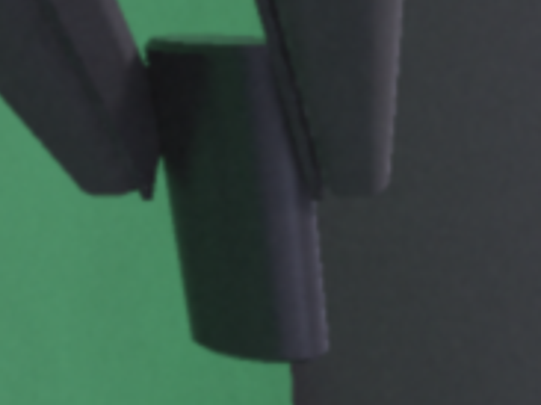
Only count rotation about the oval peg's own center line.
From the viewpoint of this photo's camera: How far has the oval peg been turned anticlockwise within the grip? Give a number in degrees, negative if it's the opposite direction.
-22
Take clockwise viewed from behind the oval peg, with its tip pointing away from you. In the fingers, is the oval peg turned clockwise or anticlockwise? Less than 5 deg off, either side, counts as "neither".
clockwise
